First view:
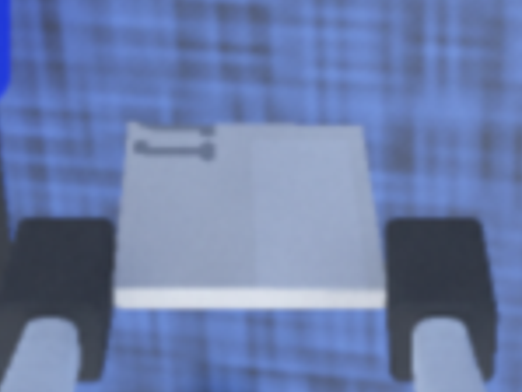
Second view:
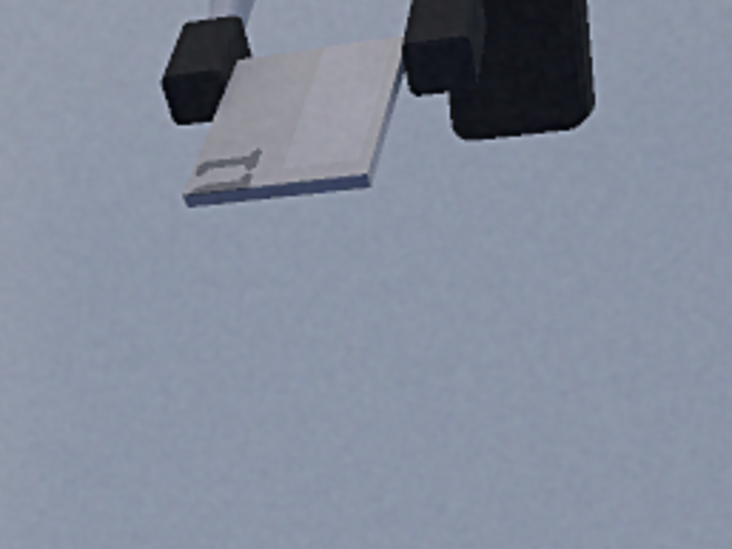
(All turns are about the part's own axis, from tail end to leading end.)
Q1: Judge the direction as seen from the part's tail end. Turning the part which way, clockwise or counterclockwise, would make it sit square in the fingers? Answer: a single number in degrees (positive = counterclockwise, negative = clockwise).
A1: 2
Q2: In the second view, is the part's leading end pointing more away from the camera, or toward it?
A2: Toward
